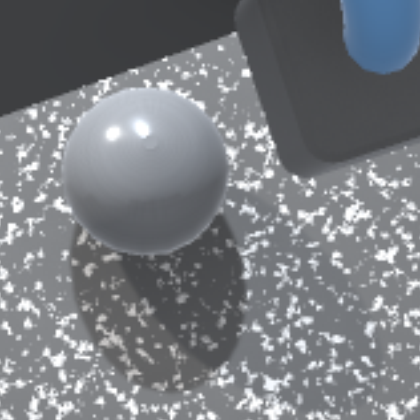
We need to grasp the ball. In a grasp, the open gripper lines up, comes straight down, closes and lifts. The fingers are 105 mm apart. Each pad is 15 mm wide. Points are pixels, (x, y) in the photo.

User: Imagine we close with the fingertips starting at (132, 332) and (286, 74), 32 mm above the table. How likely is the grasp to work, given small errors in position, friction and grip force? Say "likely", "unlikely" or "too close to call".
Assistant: unlikely
